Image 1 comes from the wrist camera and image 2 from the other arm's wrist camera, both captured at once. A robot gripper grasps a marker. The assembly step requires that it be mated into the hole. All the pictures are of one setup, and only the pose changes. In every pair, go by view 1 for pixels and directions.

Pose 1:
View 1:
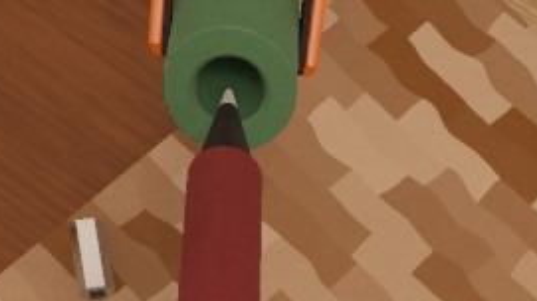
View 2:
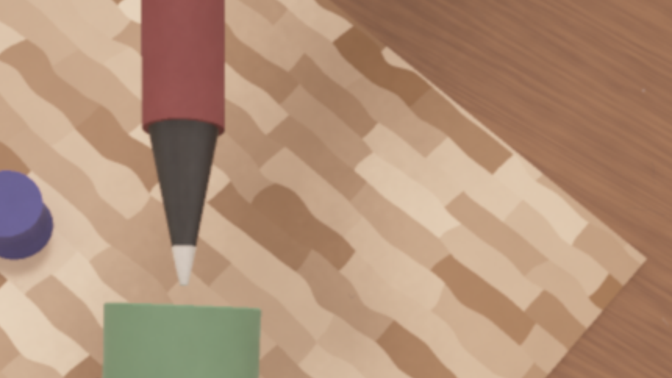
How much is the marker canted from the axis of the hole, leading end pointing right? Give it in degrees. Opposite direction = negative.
-1.8

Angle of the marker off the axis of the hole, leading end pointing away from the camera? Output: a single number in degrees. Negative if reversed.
-2.2

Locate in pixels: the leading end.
[228, 91]

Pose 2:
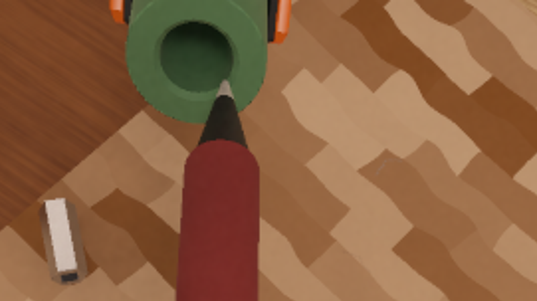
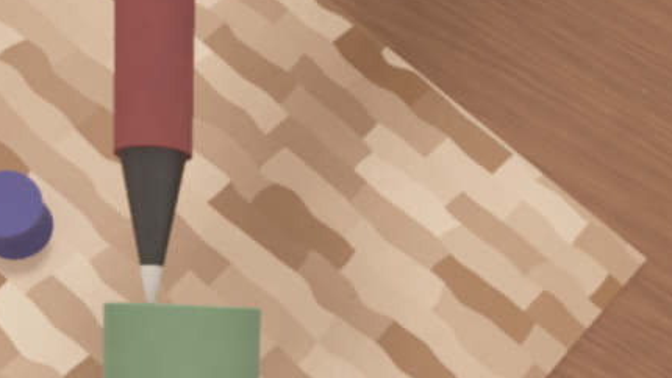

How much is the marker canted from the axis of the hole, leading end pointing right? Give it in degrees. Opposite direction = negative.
-0.6

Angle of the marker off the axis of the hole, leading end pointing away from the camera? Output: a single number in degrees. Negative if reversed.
-2.3

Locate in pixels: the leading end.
[225, 83]

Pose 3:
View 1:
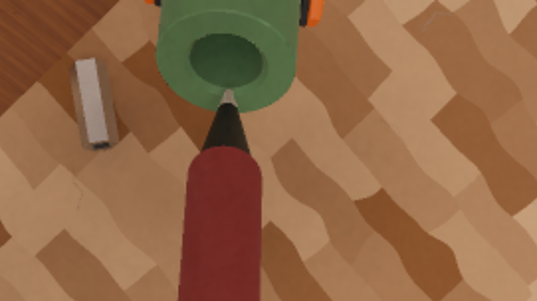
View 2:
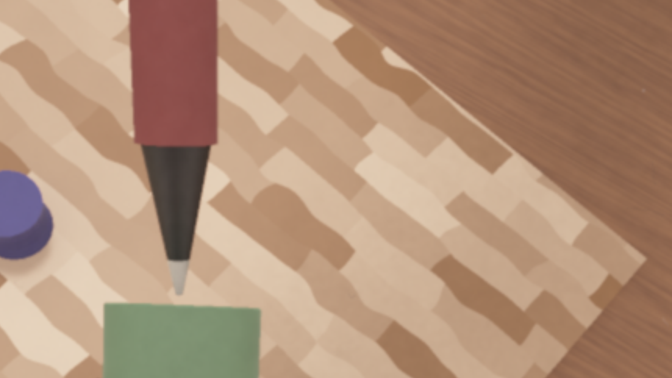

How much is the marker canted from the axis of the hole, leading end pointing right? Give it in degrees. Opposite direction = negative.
-1.6

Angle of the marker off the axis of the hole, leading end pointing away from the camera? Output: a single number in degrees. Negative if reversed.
15.8

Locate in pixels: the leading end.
[228, 91]

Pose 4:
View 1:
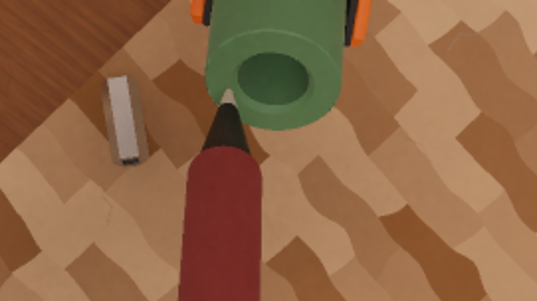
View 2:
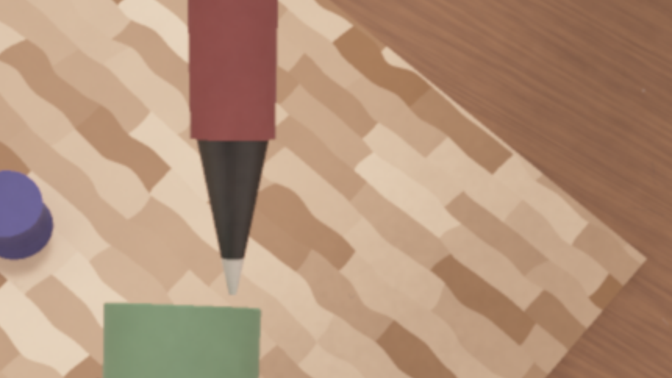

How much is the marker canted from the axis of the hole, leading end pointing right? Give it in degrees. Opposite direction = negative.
-2.3

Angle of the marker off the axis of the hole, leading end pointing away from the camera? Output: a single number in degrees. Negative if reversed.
14.9

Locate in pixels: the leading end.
[228, 91]

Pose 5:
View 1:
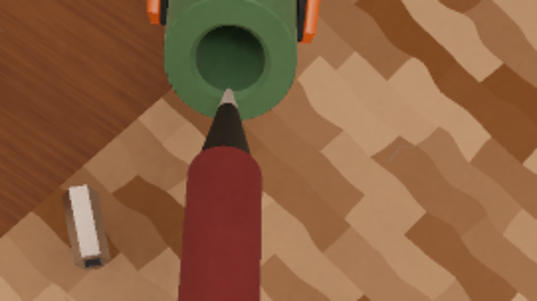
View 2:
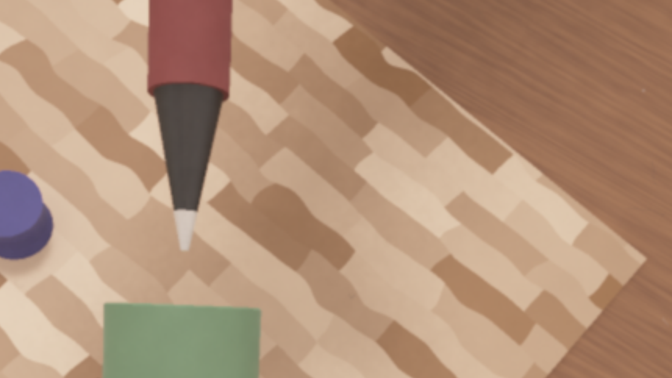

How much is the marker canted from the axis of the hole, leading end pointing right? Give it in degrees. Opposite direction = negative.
0.0

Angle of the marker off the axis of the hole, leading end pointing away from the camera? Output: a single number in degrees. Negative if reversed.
0.0

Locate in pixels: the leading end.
[228, 91]

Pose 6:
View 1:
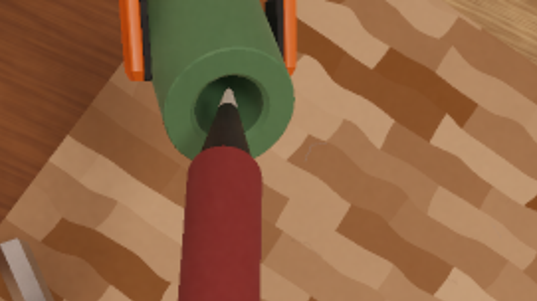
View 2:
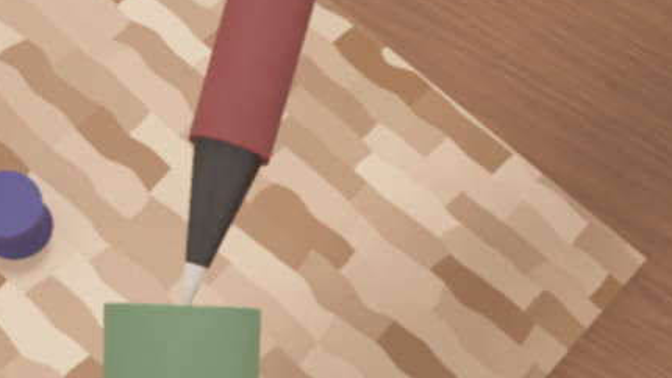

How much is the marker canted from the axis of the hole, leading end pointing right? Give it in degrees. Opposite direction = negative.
13.3

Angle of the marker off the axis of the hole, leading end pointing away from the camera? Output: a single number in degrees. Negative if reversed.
4.9

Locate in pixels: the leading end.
[228, 91]
